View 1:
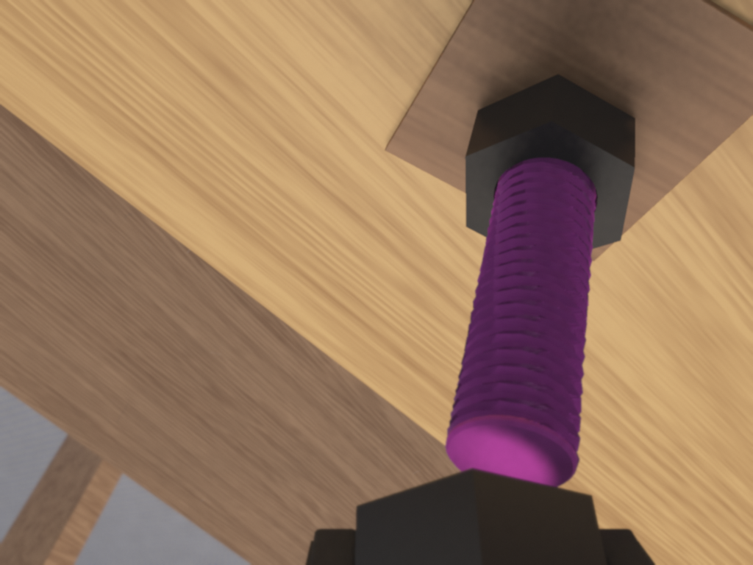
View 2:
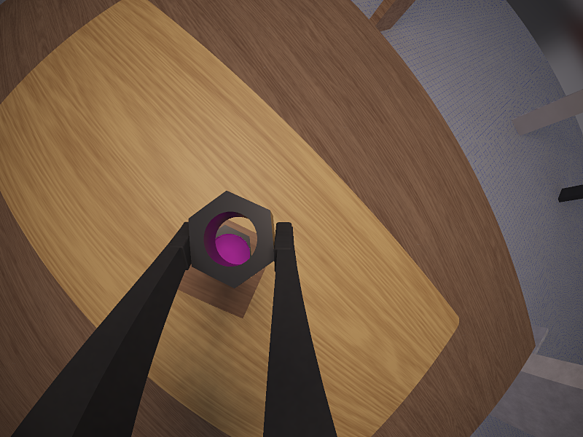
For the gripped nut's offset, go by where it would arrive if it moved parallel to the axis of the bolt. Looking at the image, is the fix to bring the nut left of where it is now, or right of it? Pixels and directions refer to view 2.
The fix is to bring it left.
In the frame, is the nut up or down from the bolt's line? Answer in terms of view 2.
It's up from the line in the frame.
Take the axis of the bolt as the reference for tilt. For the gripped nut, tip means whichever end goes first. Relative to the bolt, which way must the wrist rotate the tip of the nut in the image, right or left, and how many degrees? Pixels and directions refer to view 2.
Left, 14 degrees
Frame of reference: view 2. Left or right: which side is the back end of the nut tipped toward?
Left
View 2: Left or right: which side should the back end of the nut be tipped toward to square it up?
Right
